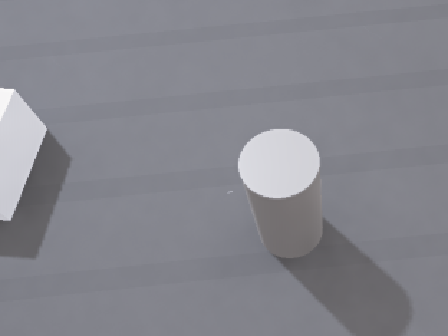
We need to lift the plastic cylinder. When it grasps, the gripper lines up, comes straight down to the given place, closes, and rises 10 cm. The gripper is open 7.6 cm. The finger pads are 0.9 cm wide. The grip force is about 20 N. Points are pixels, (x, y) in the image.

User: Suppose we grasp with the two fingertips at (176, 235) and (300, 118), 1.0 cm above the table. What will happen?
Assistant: The fingers miss it, and close on air.
